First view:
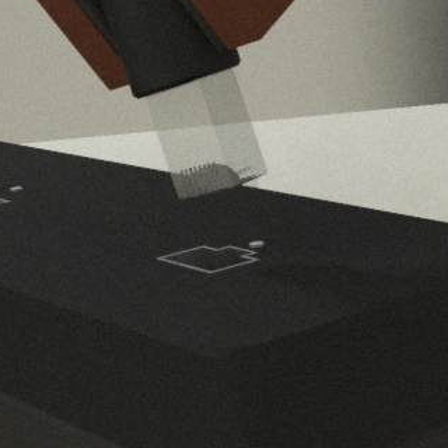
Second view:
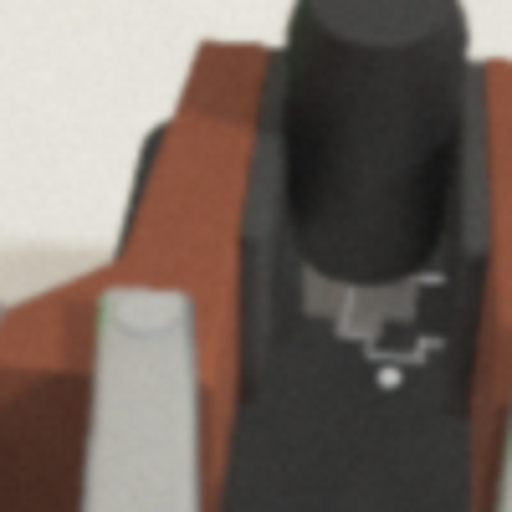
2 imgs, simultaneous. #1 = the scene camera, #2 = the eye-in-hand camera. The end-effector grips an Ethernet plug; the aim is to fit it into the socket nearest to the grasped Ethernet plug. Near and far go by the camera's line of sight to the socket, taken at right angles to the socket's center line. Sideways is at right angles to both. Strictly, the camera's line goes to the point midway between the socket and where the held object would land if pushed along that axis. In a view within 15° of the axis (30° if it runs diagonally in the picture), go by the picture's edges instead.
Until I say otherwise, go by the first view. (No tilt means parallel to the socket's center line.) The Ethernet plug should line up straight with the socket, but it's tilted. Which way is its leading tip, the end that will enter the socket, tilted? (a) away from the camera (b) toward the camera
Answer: b
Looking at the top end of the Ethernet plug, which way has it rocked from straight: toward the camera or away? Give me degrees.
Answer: Away from the camera, 7.0°
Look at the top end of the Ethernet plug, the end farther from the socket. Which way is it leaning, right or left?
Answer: Left
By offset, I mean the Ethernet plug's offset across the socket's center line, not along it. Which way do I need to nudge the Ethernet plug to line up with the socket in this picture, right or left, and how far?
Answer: Left, 3.1 mm
